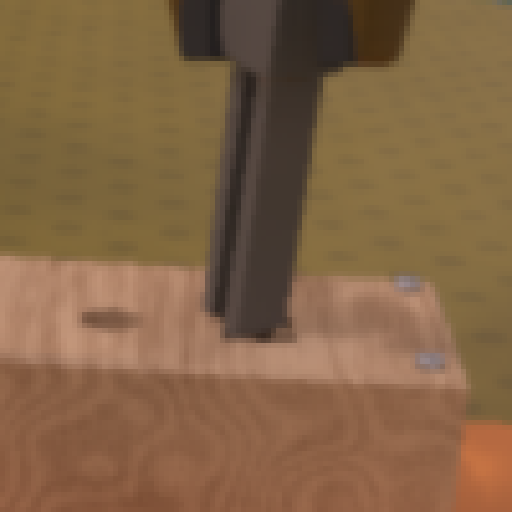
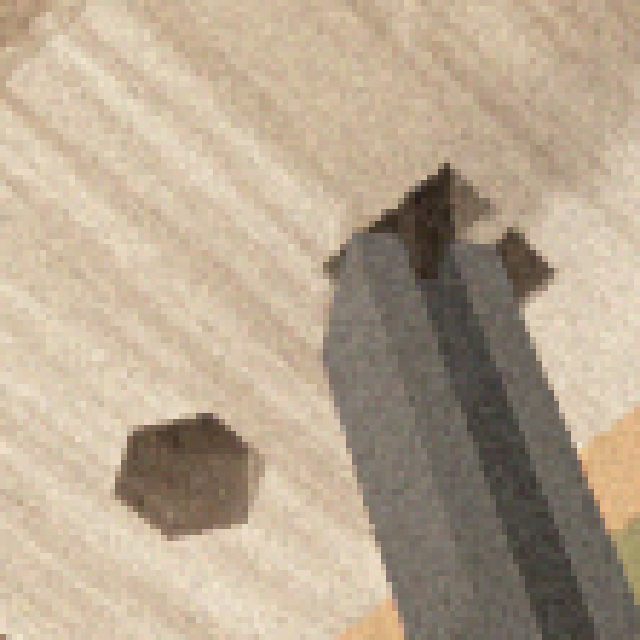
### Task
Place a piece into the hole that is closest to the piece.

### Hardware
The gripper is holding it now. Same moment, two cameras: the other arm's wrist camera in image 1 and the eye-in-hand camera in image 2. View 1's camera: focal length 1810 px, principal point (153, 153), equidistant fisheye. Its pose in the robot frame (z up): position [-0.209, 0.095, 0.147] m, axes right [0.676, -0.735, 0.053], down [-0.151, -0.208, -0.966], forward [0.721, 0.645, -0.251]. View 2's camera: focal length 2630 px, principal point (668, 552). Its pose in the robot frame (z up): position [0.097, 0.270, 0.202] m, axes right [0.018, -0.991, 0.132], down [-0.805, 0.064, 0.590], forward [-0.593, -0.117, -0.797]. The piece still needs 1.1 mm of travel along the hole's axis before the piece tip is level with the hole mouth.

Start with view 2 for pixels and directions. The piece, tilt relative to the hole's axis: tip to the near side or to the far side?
Near side
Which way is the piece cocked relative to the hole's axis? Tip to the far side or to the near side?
Near side
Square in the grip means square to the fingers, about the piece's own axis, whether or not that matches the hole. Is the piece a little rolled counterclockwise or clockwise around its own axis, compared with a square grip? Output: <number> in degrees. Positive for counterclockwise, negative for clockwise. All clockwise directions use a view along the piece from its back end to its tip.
-19
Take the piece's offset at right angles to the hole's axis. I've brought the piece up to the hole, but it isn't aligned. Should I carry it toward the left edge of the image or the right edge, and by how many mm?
The right edge, 2 mm
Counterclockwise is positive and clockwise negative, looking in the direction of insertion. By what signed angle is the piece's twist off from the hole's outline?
+34°
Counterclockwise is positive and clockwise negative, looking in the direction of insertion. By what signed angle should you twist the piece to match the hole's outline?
-34°
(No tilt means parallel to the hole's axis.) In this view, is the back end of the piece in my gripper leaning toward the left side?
No
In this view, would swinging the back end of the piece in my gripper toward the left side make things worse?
No
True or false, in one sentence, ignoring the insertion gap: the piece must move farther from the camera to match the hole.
False, it must not move farther from the camera.
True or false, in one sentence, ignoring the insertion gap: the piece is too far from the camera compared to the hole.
True, it is too far from the camera.
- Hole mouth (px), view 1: (258, 328)
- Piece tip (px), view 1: (243, 319)
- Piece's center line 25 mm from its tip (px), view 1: (262, 179)
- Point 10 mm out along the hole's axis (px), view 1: (262, 269)
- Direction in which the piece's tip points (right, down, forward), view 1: [-0.10, 0.91, 0.40]
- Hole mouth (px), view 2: (439, 273)
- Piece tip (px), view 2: (405, 296)
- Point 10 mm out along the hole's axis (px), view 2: (449, 352)
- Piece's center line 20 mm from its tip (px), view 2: (470, 483)
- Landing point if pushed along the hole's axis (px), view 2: (404, 288)
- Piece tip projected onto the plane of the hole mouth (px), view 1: (242, 326)
